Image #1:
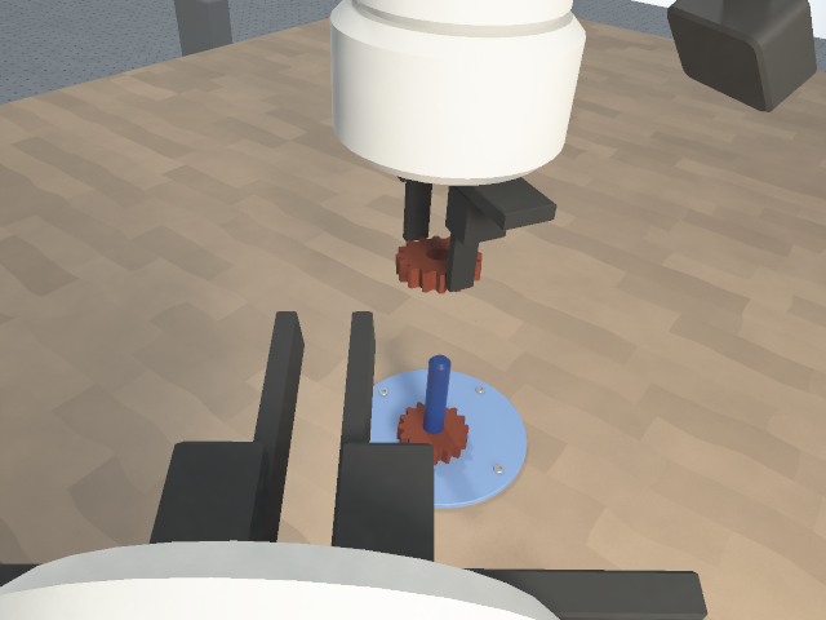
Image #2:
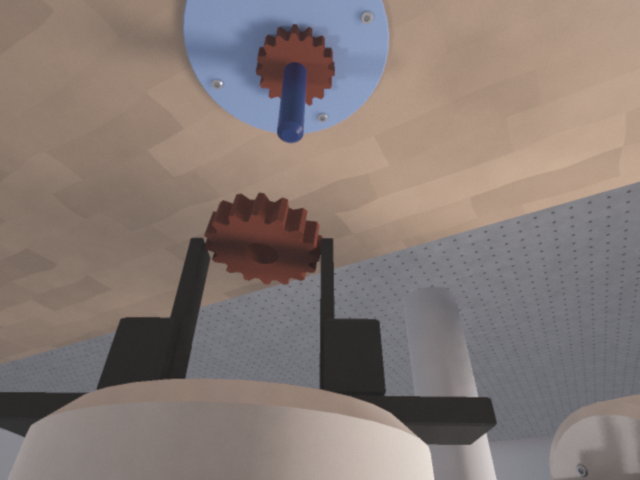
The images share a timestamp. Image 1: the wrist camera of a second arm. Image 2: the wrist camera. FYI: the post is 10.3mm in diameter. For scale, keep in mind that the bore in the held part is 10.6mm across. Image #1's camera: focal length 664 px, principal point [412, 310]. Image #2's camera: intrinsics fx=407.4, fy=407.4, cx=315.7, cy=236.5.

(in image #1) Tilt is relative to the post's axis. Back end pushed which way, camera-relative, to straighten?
Toward the camera.
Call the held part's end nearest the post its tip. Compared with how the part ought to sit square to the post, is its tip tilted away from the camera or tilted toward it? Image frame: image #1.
Toward it
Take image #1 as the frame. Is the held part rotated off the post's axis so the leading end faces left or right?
Right
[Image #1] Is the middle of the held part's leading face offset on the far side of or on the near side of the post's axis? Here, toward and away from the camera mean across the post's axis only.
Far side
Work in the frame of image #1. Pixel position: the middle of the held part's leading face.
[438, 272]
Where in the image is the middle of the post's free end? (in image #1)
[440, 359]
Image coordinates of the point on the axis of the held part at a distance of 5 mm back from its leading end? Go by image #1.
[438, 261]
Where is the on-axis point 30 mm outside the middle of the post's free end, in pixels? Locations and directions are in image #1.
[445, 306]
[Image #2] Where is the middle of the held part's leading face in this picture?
[267, 232]
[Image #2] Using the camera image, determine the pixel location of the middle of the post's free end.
[289, 135]
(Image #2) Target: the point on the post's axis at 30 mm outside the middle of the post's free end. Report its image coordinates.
[285, 192]
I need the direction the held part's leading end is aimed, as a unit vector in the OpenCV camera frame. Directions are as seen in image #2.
[0.12, -0.78, 0.61]
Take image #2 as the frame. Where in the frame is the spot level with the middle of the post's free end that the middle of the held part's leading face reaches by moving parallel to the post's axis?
[277, 140]
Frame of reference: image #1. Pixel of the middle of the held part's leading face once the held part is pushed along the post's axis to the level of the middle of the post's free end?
[430, 353]
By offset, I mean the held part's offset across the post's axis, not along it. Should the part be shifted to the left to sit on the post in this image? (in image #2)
No
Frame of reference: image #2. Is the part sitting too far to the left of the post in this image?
Yes
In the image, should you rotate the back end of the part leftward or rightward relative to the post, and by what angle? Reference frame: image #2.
Rightward, 6°
